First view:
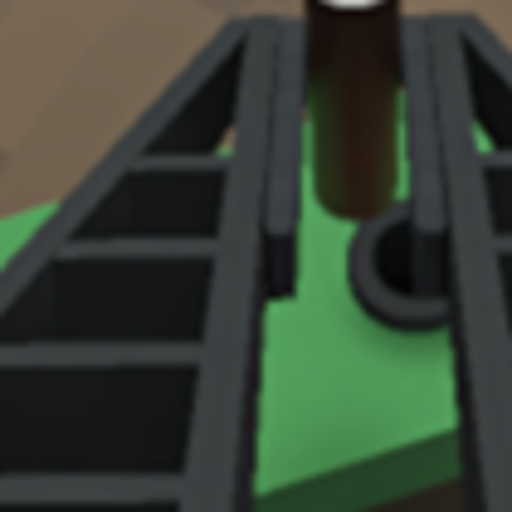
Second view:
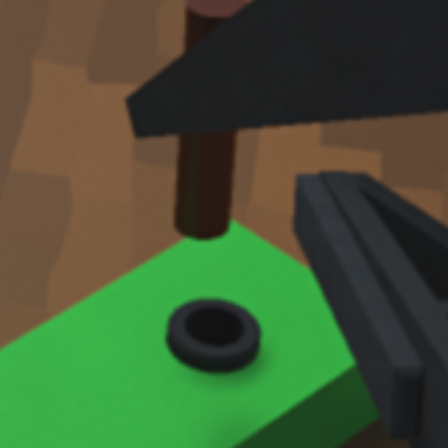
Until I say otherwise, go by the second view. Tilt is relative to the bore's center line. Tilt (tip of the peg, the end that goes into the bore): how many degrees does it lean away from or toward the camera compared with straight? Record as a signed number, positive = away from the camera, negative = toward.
-3°
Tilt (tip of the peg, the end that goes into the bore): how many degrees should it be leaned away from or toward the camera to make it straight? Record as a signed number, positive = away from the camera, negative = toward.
3°
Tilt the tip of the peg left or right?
Left
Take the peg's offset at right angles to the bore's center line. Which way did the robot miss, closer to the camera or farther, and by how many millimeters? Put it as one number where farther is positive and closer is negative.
-4.7 mm
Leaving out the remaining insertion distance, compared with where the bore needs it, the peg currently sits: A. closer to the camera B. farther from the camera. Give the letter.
A
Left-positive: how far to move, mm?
-3.1 mm
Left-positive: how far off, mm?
3.1 mm
